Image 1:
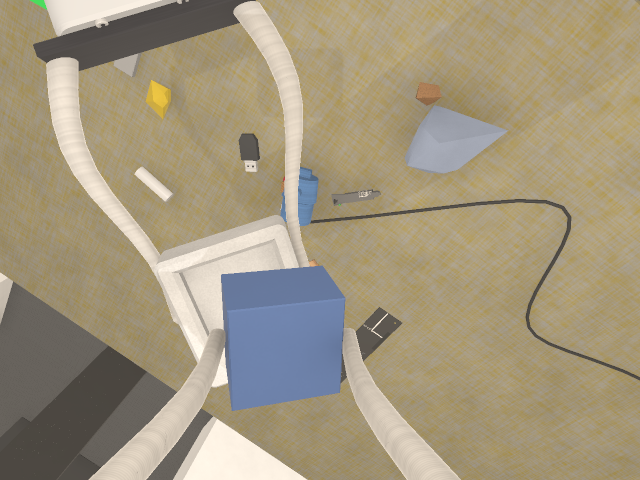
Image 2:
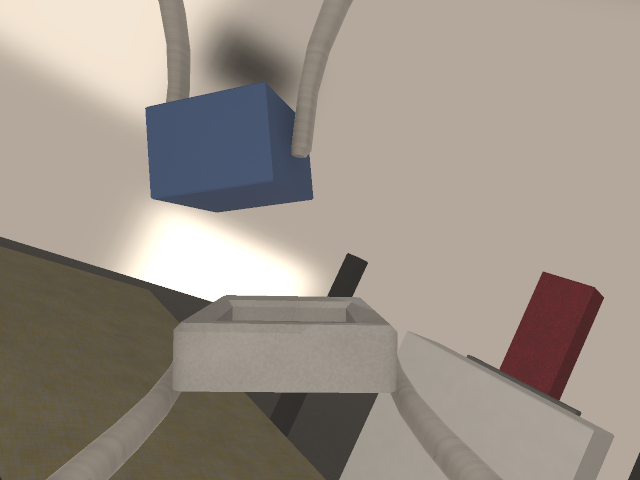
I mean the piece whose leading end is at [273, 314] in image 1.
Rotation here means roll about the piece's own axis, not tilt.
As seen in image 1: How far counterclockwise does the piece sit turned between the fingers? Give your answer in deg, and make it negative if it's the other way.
0

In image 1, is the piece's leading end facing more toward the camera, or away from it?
Away
